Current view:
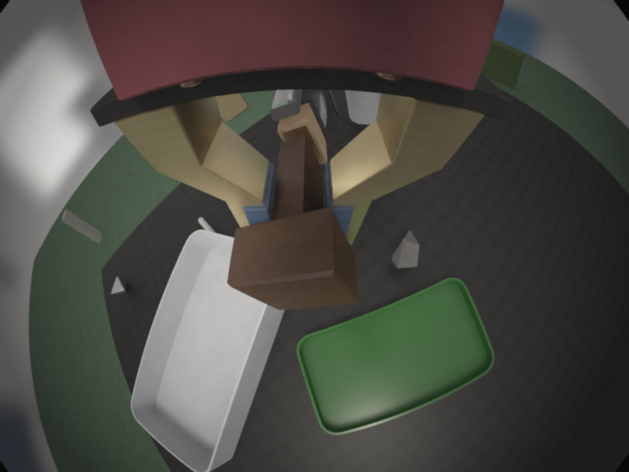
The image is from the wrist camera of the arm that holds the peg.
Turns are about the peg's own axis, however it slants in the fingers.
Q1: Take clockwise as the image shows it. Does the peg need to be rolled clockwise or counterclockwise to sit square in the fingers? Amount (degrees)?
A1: 21° clockwise
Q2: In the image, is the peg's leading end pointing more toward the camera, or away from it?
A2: away
